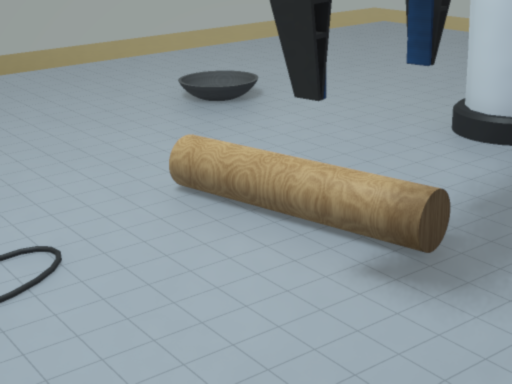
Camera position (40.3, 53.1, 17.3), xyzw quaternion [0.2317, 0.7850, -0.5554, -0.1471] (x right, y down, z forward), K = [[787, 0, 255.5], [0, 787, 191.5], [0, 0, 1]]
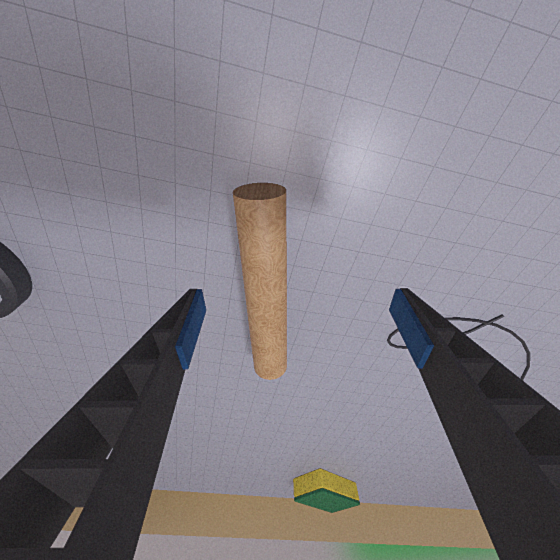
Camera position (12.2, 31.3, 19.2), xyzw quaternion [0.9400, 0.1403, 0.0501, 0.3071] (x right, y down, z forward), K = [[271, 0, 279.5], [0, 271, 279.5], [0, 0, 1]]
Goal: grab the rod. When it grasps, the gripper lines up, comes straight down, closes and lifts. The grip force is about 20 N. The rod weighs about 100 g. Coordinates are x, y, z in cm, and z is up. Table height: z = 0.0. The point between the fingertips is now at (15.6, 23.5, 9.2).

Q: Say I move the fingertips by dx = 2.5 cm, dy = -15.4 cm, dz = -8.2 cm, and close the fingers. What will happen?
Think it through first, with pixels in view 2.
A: Open fingertips: (225, 360) and (309, 360)
Their height above the table: 1.0 cm
Way in: clear.
The fingers overlap it by 2.5 cm from their tips.
Width at the pads: 3.4 cm
Once gripped, the pads press on it head-on.
Weight: about 100 g
Center of mass: (266, 298), 9.0 cm horizontally from the middle of where it's gripped
The pads can hold that.
Answer: It's held firmly, and lifts cleanly.

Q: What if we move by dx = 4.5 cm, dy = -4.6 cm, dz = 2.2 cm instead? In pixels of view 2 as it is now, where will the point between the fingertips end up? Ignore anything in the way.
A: (351, 406)

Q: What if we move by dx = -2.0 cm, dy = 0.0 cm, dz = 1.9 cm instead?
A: (254, 317)

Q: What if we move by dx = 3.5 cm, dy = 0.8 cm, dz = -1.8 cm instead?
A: (362, 281)

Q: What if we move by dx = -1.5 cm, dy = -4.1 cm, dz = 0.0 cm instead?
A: (248, 347)

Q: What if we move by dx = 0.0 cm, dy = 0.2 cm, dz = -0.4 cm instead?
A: (299, 290)

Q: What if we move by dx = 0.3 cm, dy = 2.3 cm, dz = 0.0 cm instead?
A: (322, 261)

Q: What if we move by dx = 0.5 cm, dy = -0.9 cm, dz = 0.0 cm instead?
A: (302, 315)

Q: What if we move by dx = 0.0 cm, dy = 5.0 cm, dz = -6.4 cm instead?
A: (320, 162)
